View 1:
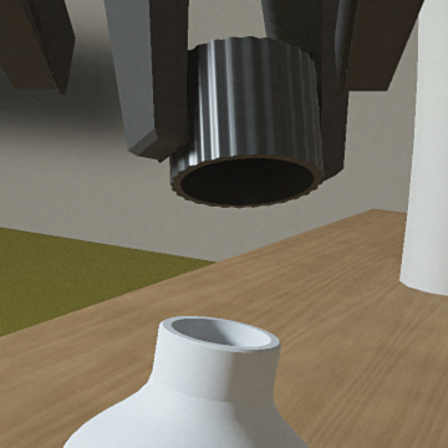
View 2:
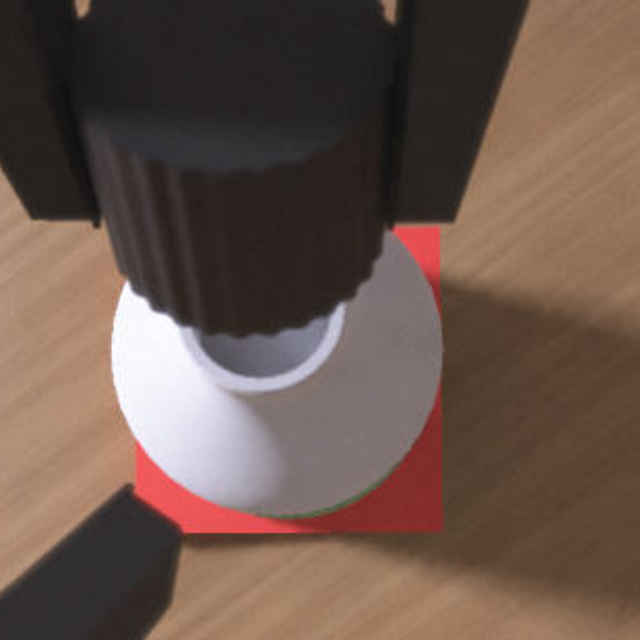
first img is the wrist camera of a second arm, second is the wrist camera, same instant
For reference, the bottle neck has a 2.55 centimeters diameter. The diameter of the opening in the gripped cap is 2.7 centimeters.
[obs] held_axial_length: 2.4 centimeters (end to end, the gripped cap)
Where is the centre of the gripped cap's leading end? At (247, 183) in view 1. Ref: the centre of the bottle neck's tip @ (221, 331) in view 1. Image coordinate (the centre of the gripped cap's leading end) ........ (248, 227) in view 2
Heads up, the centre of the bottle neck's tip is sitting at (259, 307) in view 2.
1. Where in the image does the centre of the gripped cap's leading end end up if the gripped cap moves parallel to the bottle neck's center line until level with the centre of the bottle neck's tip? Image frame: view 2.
(270, 294)

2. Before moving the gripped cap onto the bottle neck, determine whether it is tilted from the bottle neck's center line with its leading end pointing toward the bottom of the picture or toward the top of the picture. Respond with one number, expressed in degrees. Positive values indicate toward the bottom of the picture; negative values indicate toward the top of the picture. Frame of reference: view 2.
25

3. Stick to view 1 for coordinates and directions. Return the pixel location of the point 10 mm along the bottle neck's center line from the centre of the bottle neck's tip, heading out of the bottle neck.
(229, 284)

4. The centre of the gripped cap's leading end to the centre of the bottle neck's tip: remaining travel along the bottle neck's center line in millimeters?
31 mm

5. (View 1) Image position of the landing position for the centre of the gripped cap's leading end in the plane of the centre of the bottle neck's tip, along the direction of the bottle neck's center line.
(223, 329)

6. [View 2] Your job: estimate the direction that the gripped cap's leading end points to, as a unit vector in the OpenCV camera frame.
[0.01, 0.45, 0.89]

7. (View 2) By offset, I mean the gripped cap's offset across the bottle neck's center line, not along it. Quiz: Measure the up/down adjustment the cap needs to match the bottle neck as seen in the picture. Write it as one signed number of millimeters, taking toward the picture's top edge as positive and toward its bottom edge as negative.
-2 mm

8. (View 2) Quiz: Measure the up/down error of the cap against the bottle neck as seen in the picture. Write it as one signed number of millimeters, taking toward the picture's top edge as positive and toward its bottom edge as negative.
+2 mm

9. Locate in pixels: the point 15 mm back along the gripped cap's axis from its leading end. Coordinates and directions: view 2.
(238, 123)

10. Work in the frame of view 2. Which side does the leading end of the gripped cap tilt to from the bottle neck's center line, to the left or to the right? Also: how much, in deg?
Left, 1°

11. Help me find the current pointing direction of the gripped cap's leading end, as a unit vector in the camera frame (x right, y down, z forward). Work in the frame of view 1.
[0.05, 0.98, -0.20]

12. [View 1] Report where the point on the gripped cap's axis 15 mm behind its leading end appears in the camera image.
(243, 114)

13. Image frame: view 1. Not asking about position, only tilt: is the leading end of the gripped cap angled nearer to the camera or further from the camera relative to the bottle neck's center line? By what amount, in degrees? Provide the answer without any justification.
Nearer, 22°

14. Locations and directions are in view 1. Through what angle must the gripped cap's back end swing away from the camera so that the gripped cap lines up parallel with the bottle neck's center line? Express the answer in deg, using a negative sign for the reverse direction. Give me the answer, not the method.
-22
